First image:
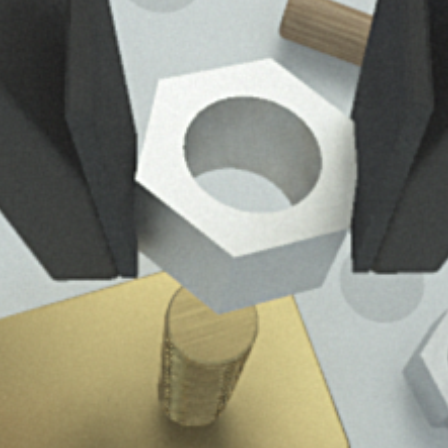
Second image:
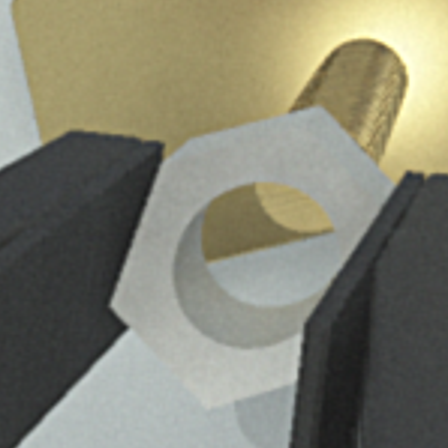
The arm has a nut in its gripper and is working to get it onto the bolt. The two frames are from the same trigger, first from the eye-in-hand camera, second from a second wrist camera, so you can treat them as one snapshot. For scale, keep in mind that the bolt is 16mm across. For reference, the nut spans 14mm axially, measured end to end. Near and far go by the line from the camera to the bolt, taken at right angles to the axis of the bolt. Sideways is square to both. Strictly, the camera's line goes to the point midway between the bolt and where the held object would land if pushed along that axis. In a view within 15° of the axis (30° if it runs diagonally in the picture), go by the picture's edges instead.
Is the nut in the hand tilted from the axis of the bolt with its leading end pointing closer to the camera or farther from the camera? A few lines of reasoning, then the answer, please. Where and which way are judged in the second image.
If it were straight, the nut would be seen about 25° from end-on
It's seen about 16° from end-on
Its back end leans 25 - 16 = 9° closer to the camera, so its leading end points farther from the camera
So: Farther
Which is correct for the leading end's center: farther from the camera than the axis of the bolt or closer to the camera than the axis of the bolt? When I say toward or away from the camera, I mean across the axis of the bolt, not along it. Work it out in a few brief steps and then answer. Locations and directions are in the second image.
The second image: leading end at (277, 230), bolt at (311, 179)
The first image: leading end at (235, 221), bolt at (212, 319)
Let g be the gap along the axis, d the offset away from the second image's camera, and s the offset to the right in the second image
s ≈ -0.8 mm
In the second image it looks 6.4 mm out along the axis: 0.39 g + 0.92 d + 0.01 s = 6.4
In the first image it looks 13.3 mm out along the axis: 0.36 g - 0.93 d - 0.09 s = 13.3
Solving: g = 26.1 mm, d = -4.1 mm
So: Closer
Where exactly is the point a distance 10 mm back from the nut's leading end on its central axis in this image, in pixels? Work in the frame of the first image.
(248, 172)
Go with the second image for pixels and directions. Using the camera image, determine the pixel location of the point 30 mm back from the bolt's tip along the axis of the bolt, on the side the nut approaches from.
(260, 279)
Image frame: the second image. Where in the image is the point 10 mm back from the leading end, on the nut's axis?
(263, 255)
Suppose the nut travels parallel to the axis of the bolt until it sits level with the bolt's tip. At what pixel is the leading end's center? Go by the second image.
(320, 150)
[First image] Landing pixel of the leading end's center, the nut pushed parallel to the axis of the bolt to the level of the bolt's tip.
(216, 295)
